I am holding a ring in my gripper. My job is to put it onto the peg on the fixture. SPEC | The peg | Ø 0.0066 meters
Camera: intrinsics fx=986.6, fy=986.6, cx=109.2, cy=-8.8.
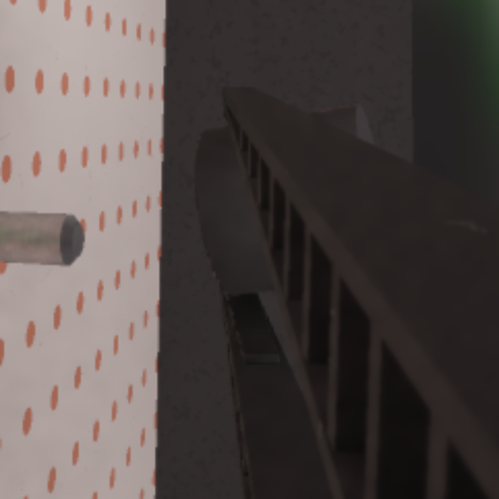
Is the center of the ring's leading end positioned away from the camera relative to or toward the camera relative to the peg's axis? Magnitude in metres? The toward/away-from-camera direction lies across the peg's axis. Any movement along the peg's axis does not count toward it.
Away, 0.0133 m
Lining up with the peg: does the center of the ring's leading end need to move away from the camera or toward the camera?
Toward
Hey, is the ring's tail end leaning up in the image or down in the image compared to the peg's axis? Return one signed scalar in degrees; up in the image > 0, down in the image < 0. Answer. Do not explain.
9
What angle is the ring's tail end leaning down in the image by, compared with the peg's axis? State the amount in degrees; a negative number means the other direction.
-9
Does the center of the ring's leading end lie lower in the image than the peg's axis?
No
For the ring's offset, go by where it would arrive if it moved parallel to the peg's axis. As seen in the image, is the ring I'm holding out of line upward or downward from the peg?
upward
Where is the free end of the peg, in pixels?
[78, 240]
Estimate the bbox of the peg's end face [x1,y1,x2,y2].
[72, 223, 84, 256]
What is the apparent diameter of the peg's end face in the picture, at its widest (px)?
33 px
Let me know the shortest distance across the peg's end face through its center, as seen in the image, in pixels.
12 px
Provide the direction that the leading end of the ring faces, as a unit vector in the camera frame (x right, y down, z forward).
[-0.93, 0.20, 0.32]
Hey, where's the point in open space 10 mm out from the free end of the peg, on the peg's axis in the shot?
[151, 243]
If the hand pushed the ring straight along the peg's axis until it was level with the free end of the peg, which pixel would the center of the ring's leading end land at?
[115, 207]
